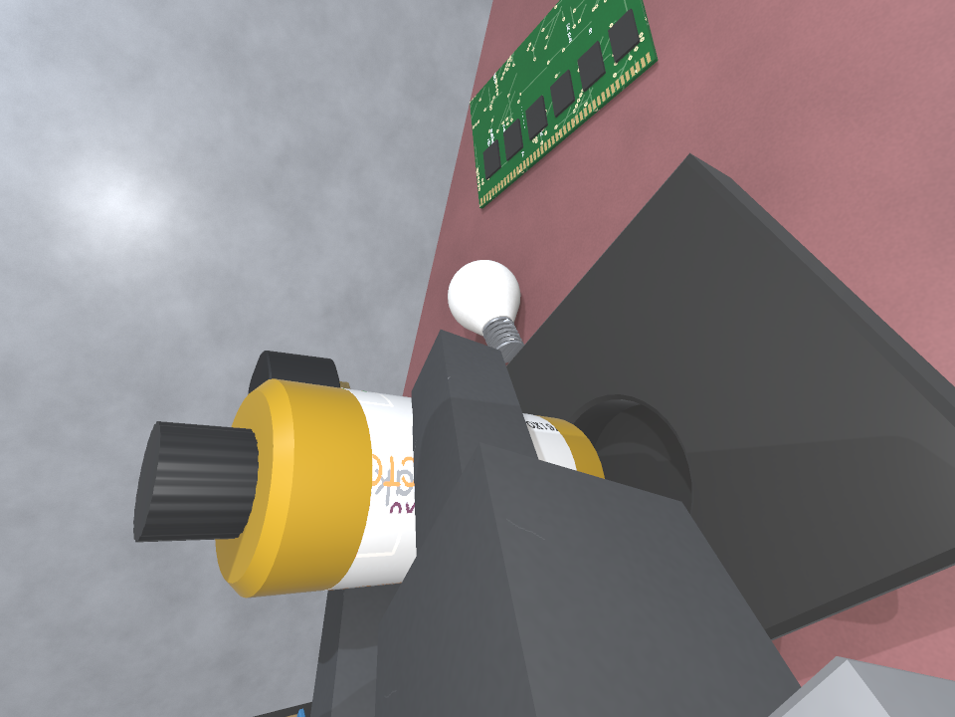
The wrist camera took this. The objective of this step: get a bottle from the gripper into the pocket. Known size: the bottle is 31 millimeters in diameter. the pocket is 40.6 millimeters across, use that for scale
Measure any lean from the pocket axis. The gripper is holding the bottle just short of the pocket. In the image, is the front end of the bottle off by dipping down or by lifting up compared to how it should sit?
down
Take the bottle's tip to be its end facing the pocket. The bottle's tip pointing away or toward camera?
away
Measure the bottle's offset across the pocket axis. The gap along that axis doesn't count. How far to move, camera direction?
1.6 mm away from the camera.
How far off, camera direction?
1.6 mm too close to the camera.
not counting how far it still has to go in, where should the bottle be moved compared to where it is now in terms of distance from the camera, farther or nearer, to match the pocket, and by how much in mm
farther, 1.6 mm
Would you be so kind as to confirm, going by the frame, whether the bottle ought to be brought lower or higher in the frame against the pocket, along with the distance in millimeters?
Higher, 1.6 mm
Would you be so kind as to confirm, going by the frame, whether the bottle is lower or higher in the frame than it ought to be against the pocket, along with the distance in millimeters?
Lower, 1.6 mm
